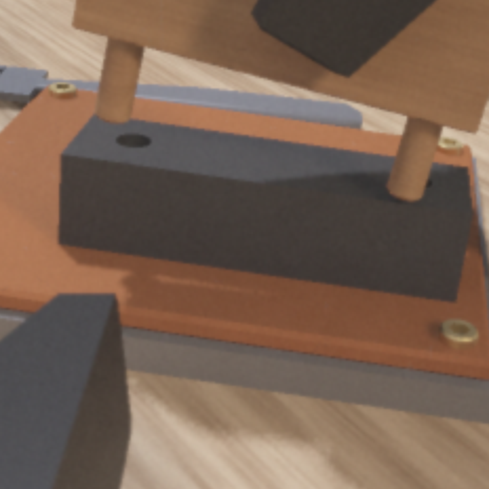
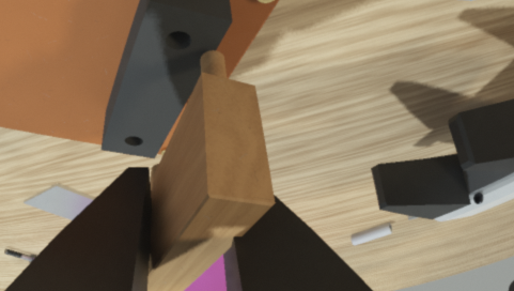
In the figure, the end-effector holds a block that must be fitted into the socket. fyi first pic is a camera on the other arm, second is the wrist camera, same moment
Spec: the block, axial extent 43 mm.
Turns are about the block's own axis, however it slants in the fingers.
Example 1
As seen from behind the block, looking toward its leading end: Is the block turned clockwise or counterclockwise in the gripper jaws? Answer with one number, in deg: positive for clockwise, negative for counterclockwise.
18
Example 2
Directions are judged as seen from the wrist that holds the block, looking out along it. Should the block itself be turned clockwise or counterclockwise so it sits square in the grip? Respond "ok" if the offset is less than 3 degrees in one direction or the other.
counterclockwise
